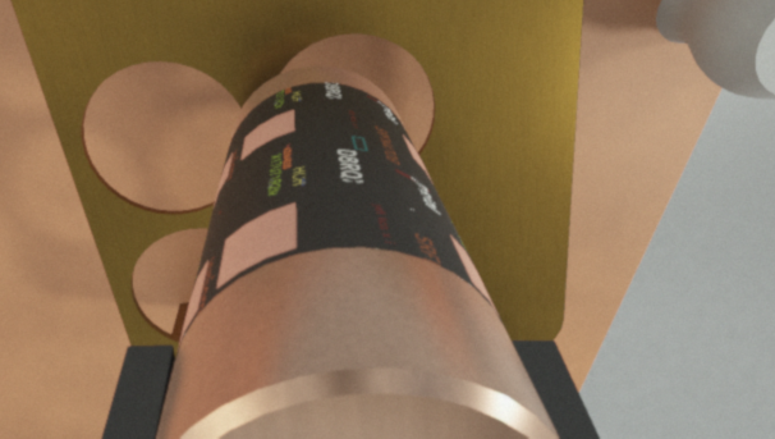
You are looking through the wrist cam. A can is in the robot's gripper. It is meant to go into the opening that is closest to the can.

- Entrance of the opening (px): (351, 117)
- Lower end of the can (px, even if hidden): (317, 147)
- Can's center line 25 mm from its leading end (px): (321, 178)
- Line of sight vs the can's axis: 25 degrees
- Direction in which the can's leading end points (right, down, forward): [-0.04, -0.39, 0.92]
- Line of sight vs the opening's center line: 22 degrees
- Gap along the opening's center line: 11 mm
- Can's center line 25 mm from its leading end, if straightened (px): (321, 178)
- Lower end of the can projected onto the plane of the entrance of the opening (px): (316, 135)

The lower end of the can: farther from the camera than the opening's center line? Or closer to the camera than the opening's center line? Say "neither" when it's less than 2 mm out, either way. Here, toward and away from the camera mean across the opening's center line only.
Farther
